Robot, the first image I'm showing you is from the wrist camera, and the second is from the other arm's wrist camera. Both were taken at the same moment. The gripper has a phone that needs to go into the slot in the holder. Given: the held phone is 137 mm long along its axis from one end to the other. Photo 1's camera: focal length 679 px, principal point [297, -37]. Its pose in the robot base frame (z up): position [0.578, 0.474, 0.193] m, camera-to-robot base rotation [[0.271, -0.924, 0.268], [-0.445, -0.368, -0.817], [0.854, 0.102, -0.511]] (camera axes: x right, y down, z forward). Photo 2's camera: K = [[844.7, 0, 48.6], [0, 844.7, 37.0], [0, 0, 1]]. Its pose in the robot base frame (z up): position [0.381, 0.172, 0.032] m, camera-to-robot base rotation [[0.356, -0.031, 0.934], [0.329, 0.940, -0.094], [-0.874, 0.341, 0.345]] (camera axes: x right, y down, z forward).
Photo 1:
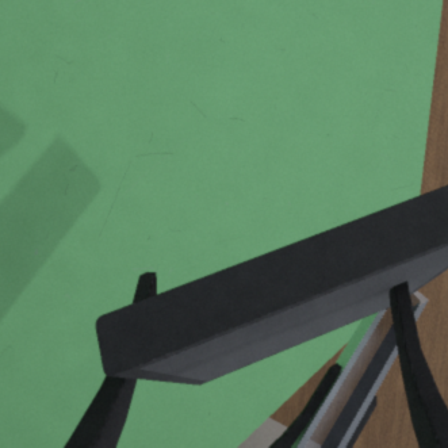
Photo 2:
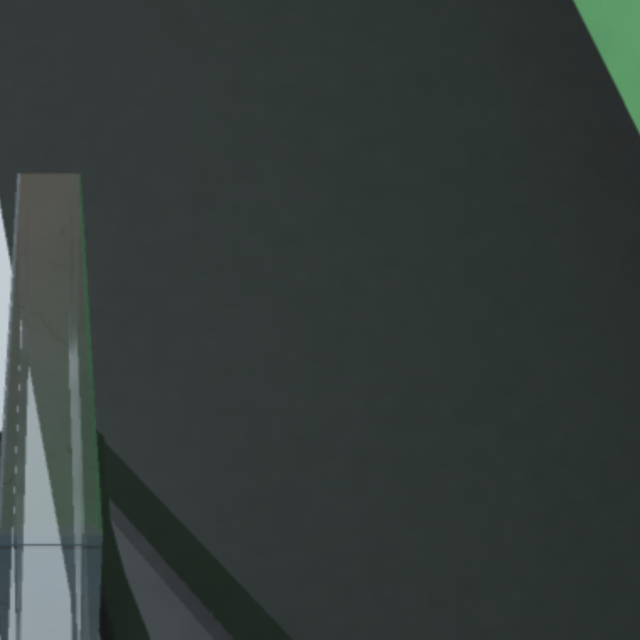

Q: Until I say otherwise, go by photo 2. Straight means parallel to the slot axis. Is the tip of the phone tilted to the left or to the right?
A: The tip is tilted to the left.

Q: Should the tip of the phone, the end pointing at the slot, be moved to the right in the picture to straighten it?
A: Yes

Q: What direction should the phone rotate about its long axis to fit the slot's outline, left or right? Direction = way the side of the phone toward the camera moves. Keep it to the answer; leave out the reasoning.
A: left

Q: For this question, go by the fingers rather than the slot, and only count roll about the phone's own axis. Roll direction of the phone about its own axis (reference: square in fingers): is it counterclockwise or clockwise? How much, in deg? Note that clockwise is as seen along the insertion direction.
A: 21° counterclockwise

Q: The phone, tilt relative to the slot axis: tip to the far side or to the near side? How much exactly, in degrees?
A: 6° to the far side

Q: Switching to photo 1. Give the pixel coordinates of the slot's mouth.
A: [357, 384]

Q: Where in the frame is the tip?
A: [298, 330]

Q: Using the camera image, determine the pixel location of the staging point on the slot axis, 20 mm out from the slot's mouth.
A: [370, 378]

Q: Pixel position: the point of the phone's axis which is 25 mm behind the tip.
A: [301, 323]

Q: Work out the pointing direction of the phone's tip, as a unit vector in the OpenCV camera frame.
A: [-0.03, 0.53, 0.84]

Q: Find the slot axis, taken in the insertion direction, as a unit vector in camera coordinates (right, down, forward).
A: [-0.12, 0.58, 0.80]

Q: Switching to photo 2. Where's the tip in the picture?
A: [190, 559]

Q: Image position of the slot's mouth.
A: [49, 500]

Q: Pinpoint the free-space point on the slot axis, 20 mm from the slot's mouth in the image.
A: [49, 574]

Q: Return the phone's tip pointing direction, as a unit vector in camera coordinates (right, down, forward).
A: [-0.03, -0.95, -0.32]

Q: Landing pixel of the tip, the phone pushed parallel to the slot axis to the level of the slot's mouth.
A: [195, 509]

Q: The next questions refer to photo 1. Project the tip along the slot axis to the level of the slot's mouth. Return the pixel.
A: [293, 336]

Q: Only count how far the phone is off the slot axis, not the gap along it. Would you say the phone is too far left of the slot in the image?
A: Yes
